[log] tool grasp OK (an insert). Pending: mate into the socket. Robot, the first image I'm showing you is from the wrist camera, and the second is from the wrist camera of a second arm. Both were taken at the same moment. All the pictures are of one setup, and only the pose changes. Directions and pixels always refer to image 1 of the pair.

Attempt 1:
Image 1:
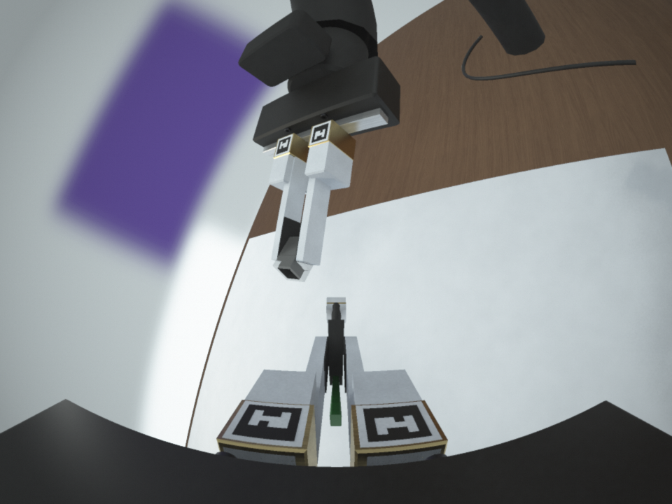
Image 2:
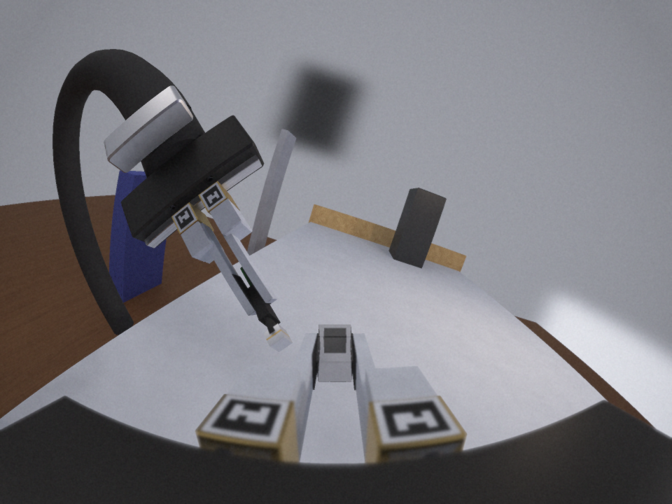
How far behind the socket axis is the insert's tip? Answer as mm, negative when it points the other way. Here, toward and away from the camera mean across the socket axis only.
-10.7
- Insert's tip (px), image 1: (336, 303)
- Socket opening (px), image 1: (288, 273)
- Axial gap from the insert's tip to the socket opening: 7.1 mm

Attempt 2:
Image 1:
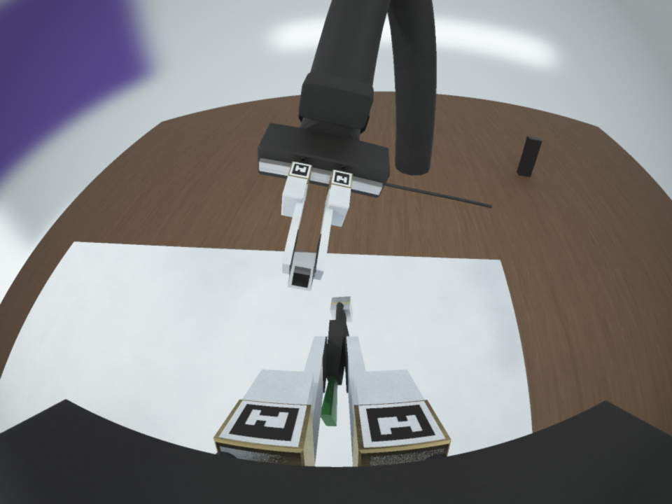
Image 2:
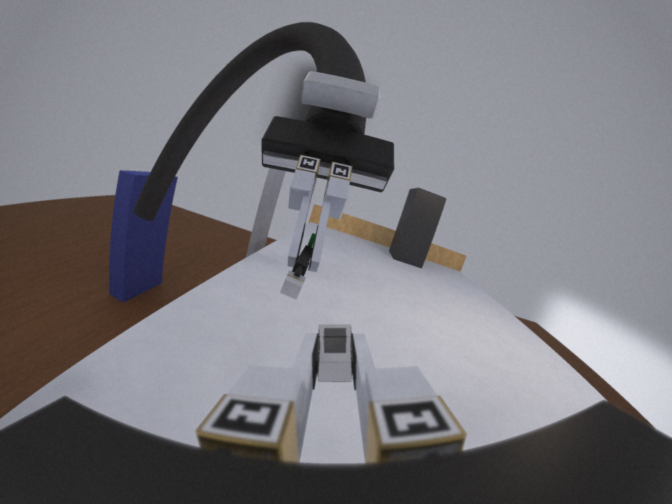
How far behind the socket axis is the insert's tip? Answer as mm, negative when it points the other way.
-6.8
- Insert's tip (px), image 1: (342, 303)
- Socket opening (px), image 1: (300, 280)
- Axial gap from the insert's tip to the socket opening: 25.6 mm

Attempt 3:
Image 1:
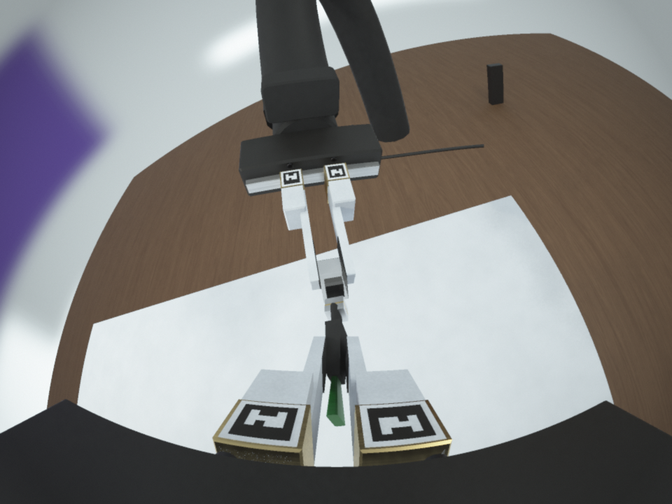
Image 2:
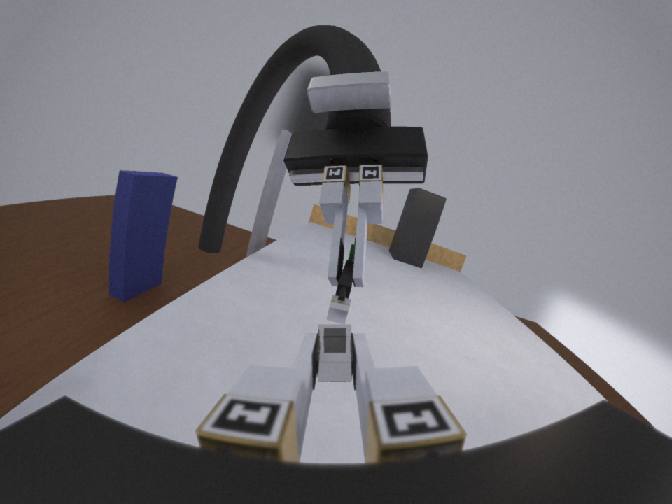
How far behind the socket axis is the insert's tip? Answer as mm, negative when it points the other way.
-2.7
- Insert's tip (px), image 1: (336, 303)
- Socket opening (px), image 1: (335, 291)
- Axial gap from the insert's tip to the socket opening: 12.4 mm

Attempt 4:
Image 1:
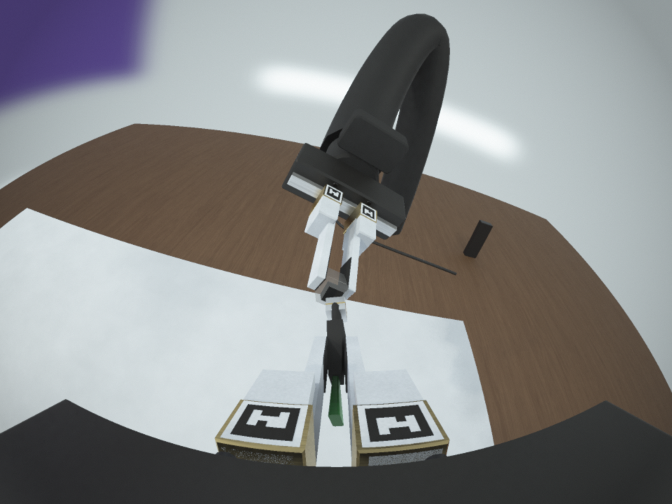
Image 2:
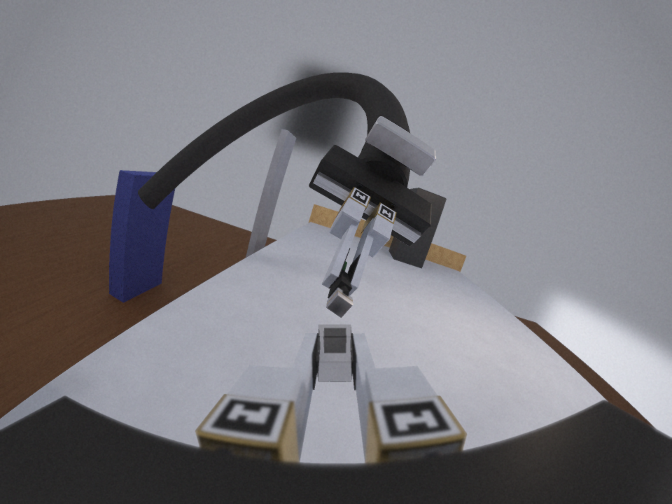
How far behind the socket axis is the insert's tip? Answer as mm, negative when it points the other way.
-5.5
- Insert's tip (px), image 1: (336, 303)
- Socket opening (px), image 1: (332, 296)
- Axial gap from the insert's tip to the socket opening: 17.1 mm

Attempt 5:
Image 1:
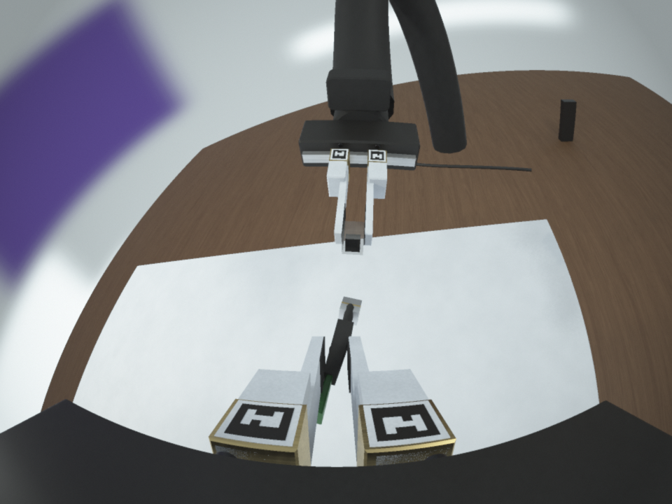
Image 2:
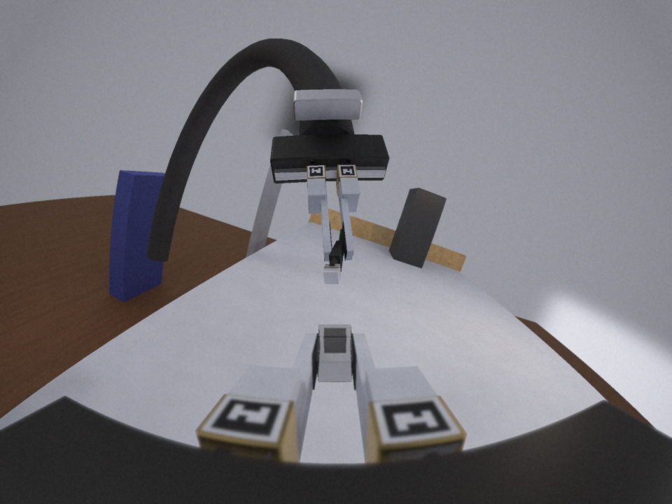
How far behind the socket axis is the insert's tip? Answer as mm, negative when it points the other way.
+2.6
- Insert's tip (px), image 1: (352, 304)
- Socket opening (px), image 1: (352, 245)
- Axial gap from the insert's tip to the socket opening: 57.8 mm

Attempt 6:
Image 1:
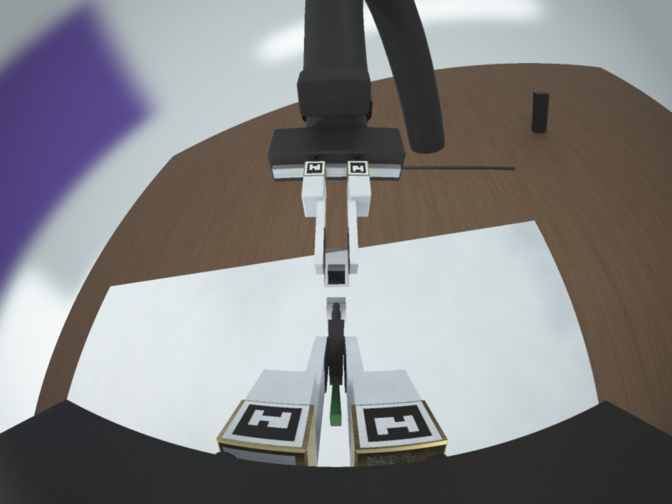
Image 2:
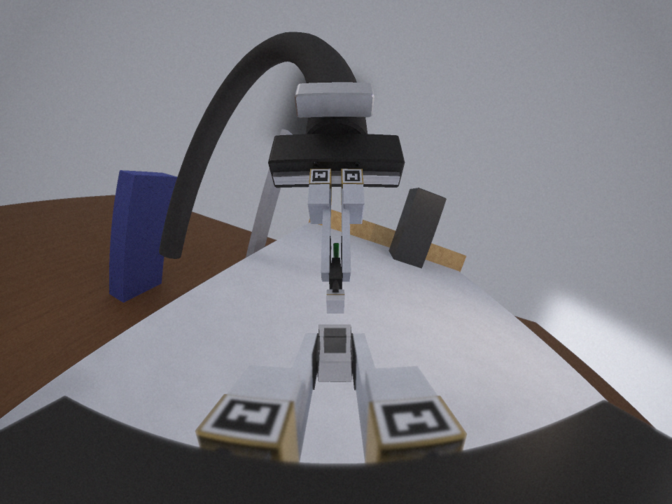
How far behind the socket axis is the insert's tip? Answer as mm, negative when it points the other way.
0.0
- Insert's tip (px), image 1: (336, 303)
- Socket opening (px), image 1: (336, 277)
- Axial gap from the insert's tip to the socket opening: 23.2 mm
